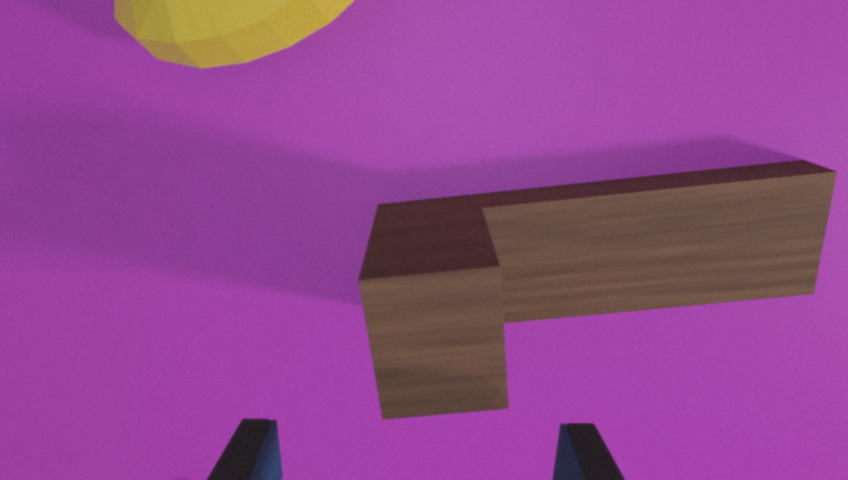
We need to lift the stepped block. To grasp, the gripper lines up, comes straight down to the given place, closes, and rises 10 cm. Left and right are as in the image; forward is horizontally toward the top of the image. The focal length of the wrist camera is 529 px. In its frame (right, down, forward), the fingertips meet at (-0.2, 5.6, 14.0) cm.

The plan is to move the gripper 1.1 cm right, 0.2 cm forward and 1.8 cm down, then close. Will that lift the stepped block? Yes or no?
Yes
